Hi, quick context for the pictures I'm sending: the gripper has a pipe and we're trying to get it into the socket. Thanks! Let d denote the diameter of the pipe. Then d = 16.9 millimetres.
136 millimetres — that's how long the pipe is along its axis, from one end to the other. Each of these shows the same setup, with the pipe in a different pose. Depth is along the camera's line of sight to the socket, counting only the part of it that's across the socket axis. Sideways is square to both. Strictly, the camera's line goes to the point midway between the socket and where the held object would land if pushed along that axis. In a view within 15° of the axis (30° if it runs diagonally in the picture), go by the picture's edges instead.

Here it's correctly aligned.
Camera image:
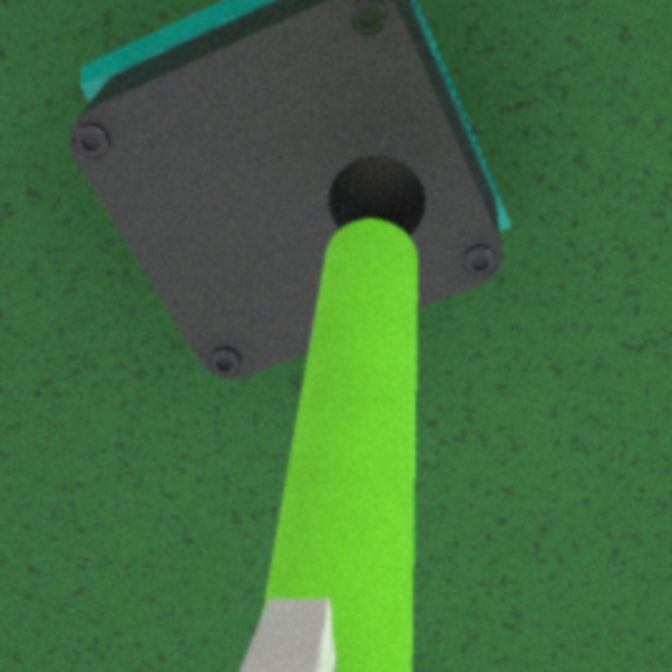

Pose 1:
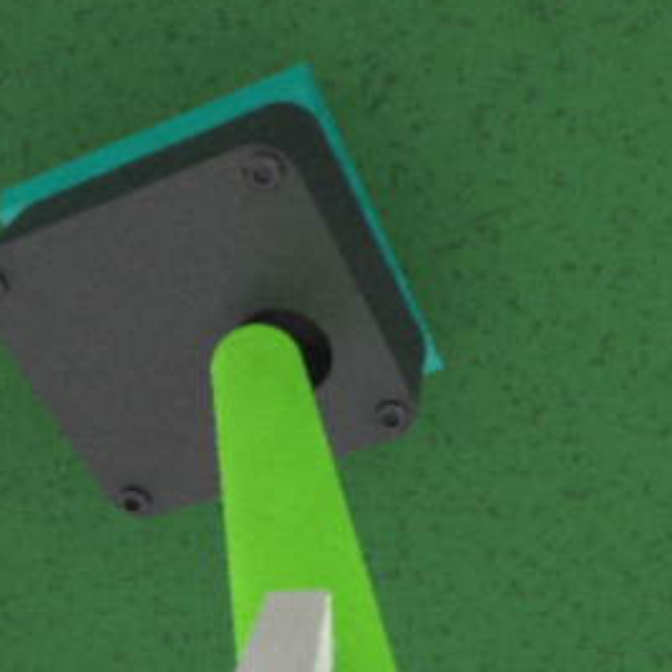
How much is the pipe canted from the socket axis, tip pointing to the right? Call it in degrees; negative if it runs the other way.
-11

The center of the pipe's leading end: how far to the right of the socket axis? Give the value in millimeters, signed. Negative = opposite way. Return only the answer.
-3.5

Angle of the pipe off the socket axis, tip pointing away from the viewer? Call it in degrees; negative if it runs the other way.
16

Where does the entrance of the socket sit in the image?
(282, 354)

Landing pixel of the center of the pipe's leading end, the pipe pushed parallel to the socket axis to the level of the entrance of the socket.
(265, 349)

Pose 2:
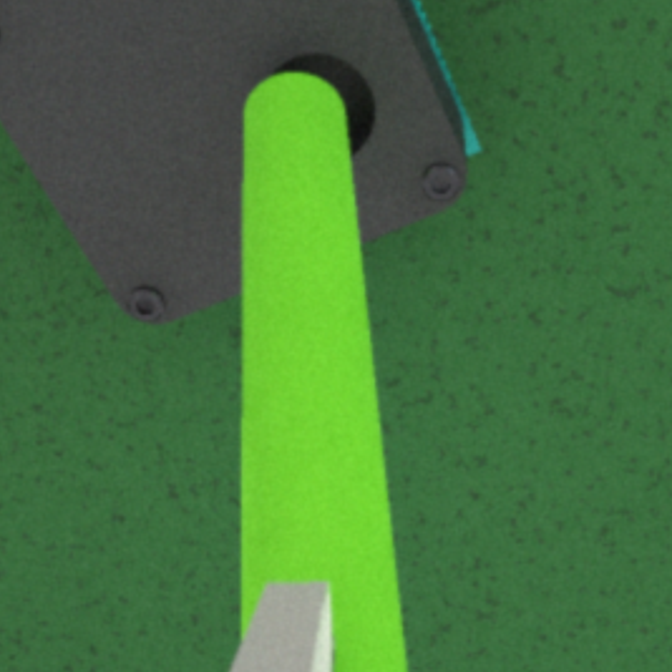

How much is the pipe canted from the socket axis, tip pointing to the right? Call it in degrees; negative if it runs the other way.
-10

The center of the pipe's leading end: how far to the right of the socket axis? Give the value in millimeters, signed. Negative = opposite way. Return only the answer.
-3.5

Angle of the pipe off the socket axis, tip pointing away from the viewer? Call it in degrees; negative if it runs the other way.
-11

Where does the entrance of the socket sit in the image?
(318, 110)

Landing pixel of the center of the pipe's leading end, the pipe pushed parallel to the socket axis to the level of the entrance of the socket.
(298, 106)

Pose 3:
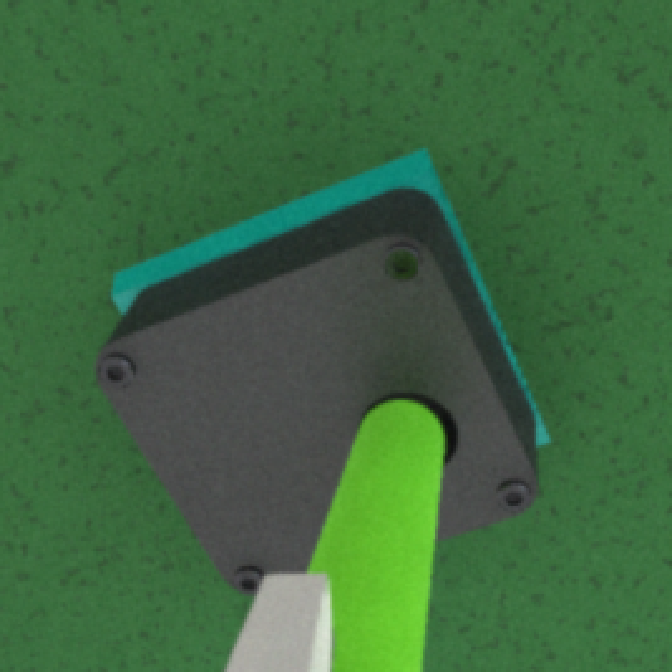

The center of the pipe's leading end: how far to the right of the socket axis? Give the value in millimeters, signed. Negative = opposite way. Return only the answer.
-1.2

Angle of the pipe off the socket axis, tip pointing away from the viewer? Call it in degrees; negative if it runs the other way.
16

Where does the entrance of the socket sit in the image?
(408, 436)

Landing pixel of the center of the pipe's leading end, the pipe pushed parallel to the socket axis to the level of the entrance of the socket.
(402, 435)
